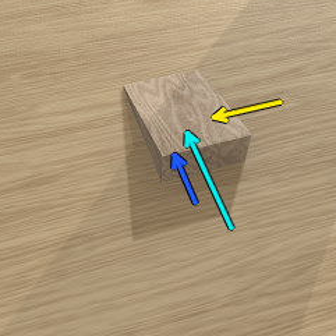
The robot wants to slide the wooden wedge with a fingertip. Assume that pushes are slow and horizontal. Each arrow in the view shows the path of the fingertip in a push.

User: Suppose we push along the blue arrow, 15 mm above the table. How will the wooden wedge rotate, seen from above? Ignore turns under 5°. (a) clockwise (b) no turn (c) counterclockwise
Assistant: a
